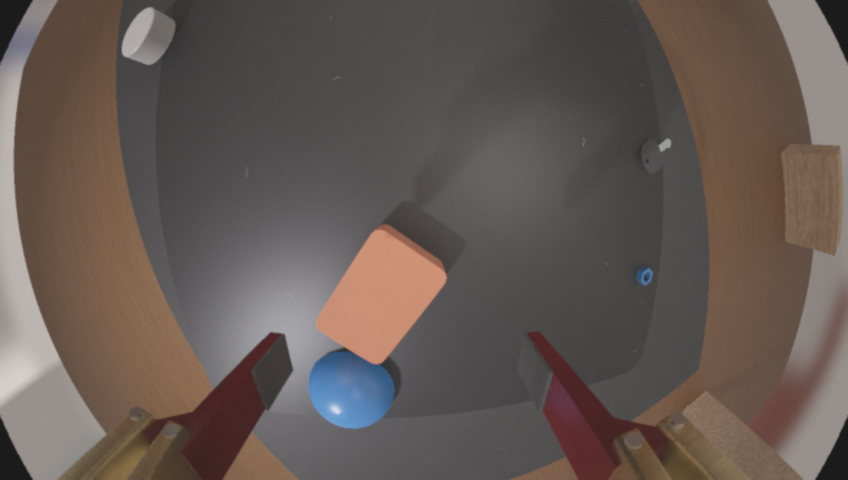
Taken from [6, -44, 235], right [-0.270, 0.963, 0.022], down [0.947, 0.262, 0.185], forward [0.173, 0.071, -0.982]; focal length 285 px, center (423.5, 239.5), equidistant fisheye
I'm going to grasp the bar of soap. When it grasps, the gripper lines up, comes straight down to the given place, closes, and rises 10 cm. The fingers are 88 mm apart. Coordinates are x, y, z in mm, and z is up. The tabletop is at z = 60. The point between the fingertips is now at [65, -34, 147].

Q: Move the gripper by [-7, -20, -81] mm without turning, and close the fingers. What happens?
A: It's held firmly, and lifts cleanly.

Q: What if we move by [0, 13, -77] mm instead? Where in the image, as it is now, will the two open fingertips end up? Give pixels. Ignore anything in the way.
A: [358, 292] and [498, 289]

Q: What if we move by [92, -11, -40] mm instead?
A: [291, 419] and [423, 429]

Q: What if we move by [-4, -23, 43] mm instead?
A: [171, 384] and [495, 421]
